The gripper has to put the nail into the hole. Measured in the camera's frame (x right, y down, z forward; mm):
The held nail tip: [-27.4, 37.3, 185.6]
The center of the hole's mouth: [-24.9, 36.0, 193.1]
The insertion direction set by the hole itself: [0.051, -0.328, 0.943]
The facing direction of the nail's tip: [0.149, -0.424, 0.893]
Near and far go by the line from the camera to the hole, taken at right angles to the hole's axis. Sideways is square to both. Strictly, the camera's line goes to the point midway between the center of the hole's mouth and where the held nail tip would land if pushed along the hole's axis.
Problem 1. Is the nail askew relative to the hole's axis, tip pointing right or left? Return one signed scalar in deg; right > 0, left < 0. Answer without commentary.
3

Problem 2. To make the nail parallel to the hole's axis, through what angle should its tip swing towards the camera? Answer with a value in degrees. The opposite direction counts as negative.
-8

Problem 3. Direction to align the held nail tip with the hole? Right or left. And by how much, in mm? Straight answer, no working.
Right, 2.4 mm

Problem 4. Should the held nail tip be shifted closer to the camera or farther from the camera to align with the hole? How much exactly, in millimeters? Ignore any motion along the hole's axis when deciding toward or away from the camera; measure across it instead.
Farther, 0.5 mm
